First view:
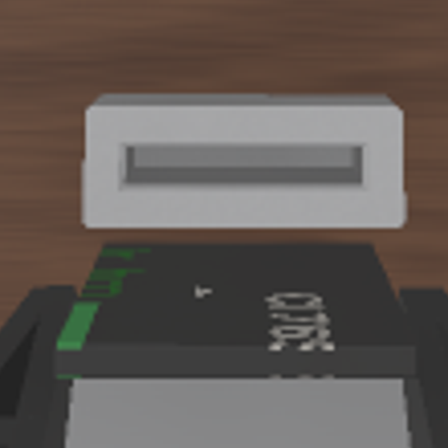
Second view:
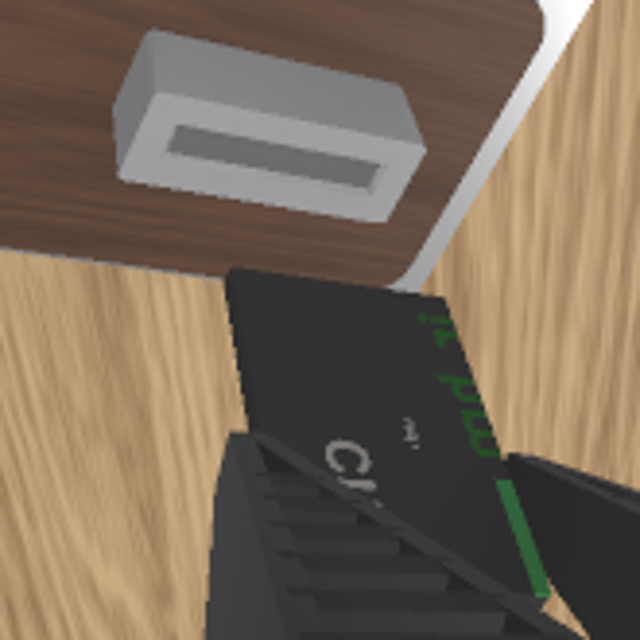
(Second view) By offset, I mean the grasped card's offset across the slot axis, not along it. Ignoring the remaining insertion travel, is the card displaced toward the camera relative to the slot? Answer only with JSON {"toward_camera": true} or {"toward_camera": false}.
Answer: {"toward_camera": true}
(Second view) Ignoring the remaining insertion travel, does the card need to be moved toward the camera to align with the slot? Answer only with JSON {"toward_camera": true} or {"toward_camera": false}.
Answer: {"toward_camera": false}
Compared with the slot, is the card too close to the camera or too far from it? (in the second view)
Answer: Too close
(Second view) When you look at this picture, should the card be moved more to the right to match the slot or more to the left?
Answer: left
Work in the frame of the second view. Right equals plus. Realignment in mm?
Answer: -2.8 mm
